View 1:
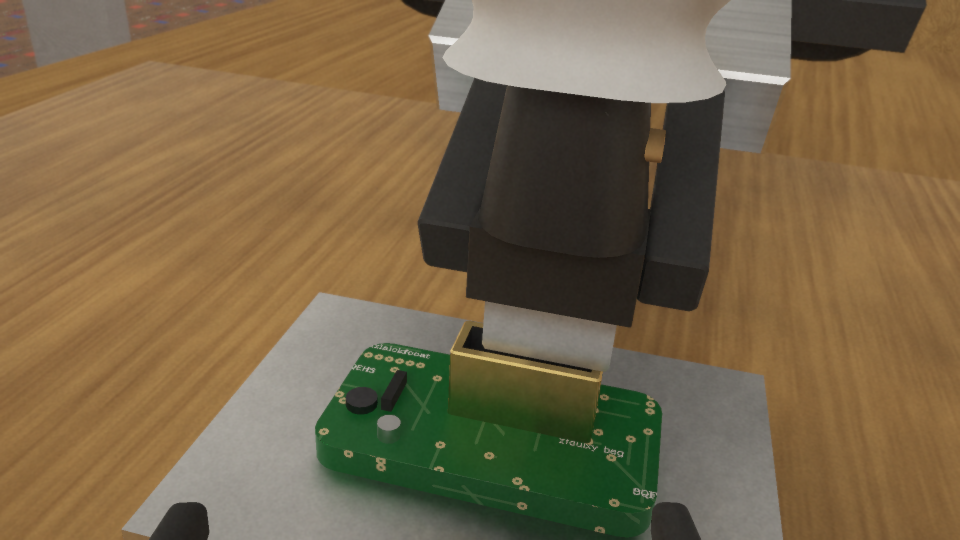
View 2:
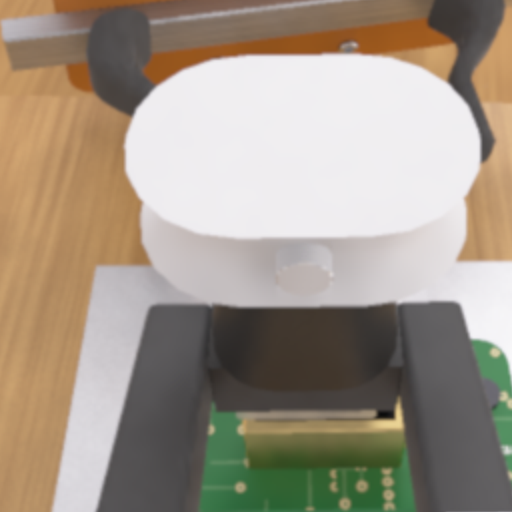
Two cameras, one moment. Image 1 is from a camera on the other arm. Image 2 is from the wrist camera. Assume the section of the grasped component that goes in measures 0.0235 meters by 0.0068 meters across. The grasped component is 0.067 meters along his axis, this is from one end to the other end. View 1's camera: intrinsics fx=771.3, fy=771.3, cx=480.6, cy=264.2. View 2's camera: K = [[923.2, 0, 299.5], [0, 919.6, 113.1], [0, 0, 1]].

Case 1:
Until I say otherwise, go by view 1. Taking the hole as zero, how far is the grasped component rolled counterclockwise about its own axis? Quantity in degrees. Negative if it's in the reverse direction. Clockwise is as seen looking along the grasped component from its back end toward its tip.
0
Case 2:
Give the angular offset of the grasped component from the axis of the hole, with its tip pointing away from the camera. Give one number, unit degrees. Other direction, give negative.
0
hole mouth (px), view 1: (529, 348)
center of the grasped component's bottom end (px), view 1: (547, 350)
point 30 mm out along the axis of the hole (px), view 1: (545, 203)
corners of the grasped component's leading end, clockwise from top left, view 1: (492, 329), (608, 351), (605, 372), (484, 348)
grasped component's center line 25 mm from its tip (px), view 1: (561, 231)
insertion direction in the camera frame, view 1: [-0.06, 0.87, 0.50]
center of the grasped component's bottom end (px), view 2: (305, 401)
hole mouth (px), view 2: (324, 400)
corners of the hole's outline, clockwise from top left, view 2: (255, 381), (392, 379), (396, 419), (254, 421)
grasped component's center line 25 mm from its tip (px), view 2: (304, 324)
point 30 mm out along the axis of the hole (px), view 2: (326, 305)
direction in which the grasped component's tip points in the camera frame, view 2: [0.01, 0.70, 0.72]
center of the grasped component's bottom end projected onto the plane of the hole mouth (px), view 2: (305, 401)
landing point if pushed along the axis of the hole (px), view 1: (547, 350)
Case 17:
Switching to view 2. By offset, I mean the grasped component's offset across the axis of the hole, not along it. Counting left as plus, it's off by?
3 mm
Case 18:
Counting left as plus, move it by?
-3 mm
